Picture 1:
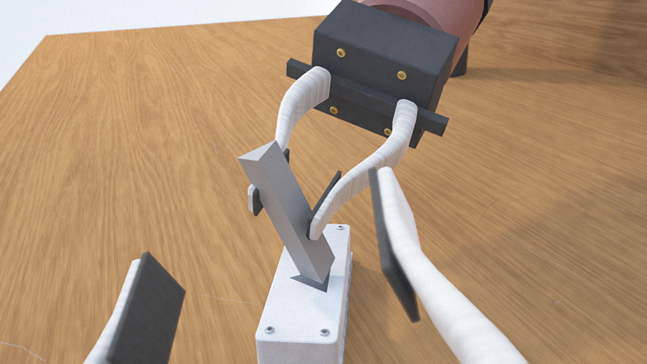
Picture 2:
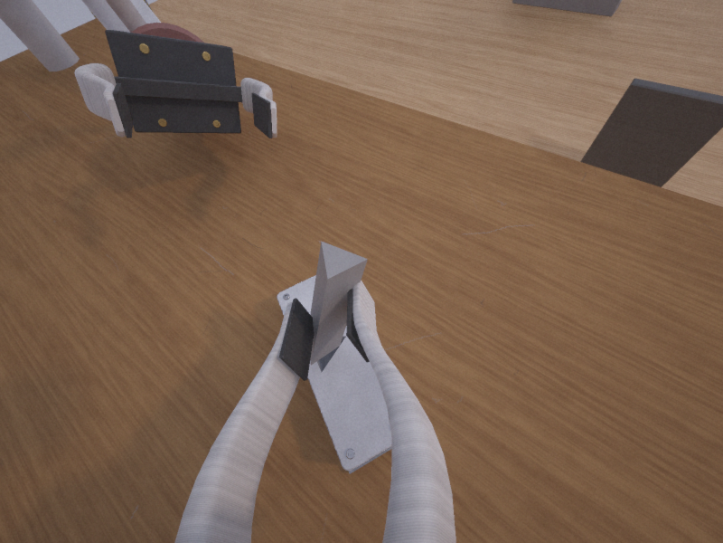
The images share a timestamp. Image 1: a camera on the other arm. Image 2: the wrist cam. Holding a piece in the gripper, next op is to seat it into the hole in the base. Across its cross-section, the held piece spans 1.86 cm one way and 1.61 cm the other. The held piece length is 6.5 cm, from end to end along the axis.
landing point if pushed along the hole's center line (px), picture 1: (319, 278)
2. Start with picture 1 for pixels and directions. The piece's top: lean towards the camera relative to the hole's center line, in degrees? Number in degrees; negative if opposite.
0
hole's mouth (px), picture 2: (324, 347)
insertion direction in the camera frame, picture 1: [0.03, 0.92, 0.40]
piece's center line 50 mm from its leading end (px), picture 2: (333, 285)
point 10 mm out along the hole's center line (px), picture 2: (320, 341)
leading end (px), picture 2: (319, 347)
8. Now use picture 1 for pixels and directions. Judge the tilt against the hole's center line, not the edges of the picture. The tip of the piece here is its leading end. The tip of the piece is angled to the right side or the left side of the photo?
It is angled to the right side.
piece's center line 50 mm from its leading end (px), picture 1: (272, 182)
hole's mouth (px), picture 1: (315, 278)
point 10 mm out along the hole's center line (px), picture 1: (314, 260)
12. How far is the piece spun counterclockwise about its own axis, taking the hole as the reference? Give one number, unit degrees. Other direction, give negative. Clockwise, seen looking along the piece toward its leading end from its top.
-15
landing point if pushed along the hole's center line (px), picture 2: (321, 349)
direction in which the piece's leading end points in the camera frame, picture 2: [-0.21, 0.67, 0.71]
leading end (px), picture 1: (319, 271)
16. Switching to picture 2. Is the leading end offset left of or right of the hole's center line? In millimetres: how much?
left, 2 mm
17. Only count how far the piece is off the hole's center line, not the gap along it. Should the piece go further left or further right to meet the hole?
right
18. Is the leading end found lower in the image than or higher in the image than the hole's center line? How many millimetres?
lower, 1 mm
